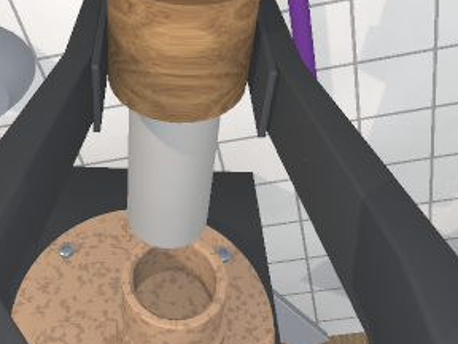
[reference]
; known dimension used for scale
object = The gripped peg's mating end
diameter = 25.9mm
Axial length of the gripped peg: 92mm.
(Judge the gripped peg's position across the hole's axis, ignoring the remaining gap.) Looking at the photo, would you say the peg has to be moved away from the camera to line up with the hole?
No

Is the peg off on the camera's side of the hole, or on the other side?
the other side

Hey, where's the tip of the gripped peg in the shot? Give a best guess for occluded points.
[167, 217]

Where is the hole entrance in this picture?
[174, 276]

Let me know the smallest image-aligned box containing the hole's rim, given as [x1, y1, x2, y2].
[132, 240, 217, 316]

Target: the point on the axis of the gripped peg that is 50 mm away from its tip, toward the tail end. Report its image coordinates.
[175, 100]

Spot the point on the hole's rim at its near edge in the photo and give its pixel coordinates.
[172, 316]

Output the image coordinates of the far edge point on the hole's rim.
[177, 240]

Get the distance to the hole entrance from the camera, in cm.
21.9 cm

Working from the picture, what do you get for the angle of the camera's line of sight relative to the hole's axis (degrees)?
34°

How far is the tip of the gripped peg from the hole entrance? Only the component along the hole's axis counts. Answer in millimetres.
25.6 mm

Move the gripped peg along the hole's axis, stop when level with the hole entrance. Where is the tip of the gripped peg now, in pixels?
[163, 264]
